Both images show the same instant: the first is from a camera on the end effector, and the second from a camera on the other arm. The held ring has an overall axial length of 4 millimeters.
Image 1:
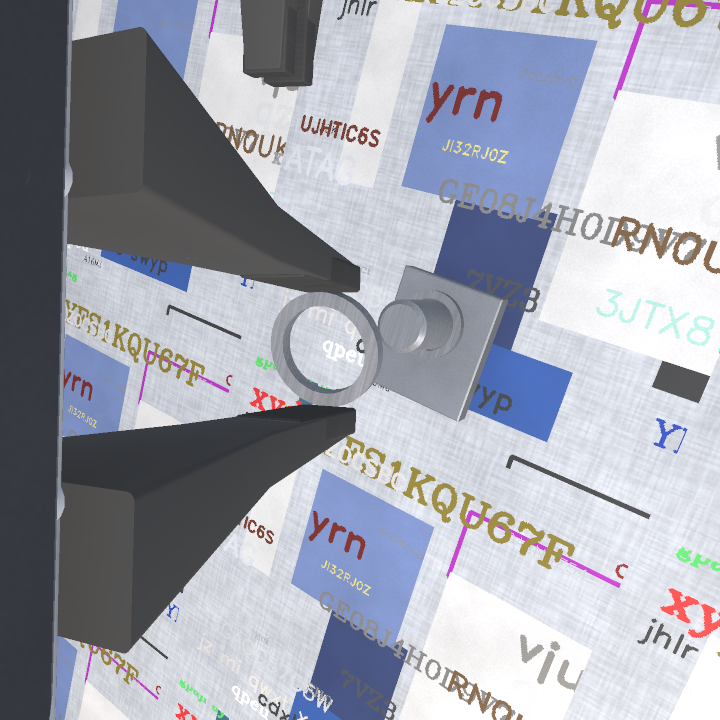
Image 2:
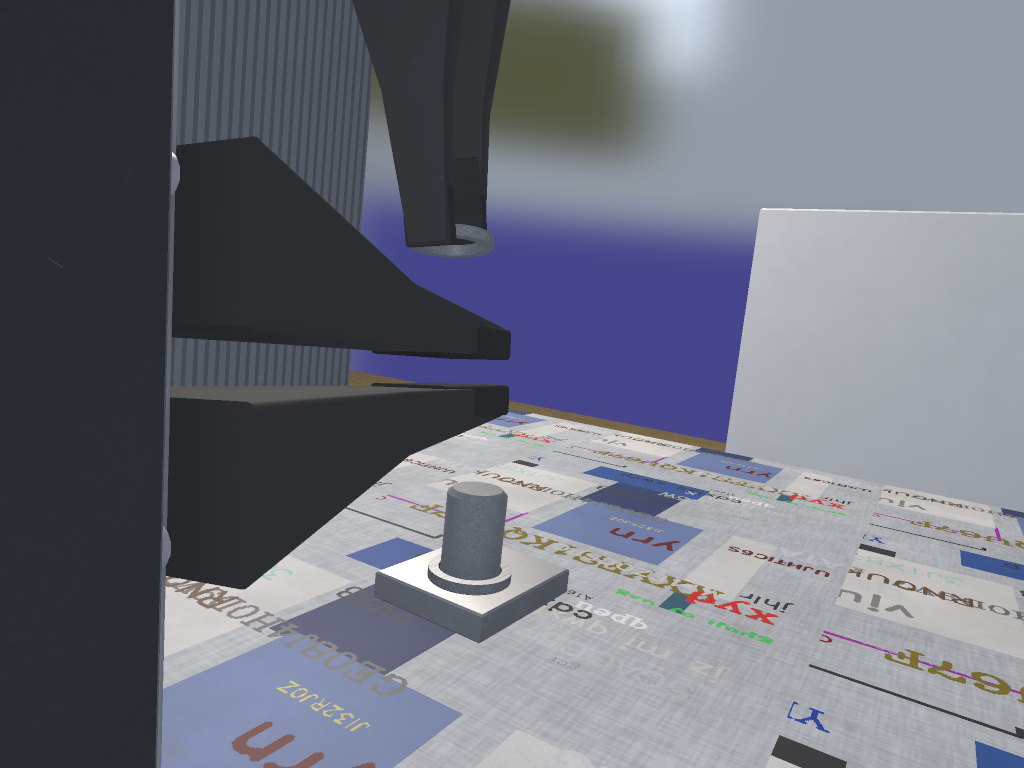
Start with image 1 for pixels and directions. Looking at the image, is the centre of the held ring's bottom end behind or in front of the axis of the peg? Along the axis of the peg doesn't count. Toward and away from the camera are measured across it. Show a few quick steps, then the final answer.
Image 1: leading end at [328, 347], peg at [399, 326]
Image 2: leading end at [450, 247], peg at [478, 488]
Let g be the gap along the axis, d the offset away from image 1's camera, and s the offset downward in image 1
s ≈ 4.8 mm
In image 1 it looks 20.0 mm out along the axis: 0.43 g + 0.9 d - 0.02 s = 20.0
In image 2 it looks 88.2 mm out along the axis: 0.96 g - 0.05 d + 0.27 s = 88.2
Solving: g = 89.5 mm, d = -20.4 mm
Answer: In front
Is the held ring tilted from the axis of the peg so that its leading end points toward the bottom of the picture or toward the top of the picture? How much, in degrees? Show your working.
Leading end at [328, 347]
10 mm back along its center line: [313, 355]
If it were straight, that would be at [308, 349]
The difference has a component of 6.7 px toward the bottom of the picture
At about 3.79 px/mm, that's 6.7 / 3.79 = 1.8 mm
Its rear end leans asin(1.8 / 10) = 10° that way, so its leading end points toward the top of the picture
Answer: 10° up
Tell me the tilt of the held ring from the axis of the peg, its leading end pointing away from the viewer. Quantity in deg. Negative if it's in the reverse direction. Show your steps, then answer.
Leading end at [328, 347]
10 mm back along its center line: [313, 355]
If it were straight, that would be at [308, 349]
The difference has a component of 3.4 px toward the viewer
At about 3.14 px/mm, that's 3.4 / 3.14 = 1.1 mm
Its rear end leans asin(1.1 / 10) = 6° that way, so its leading end points away from the viewer
Answer: 6
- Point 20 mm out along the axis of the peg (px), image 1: [377, 328]
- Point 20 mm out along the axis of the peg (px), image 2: [483, 436]
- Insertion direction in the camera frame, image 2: [-0.10, 0.99, 0.12]
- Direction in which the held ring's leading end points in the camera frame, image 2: [-0.02, 1.00, -0.07]
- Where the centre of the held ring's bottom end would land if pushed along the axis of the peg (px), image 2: [429, 478]
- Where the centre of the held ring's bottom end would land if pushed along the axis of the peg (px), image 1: [445, 333]
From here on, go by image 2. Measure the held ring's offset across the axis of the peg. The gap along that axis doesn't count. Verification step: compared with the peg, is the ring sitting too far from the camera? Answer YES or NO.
YES
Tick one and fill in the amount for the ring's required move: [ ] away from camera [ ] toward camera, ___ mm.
Toward camera, 8.9 mm
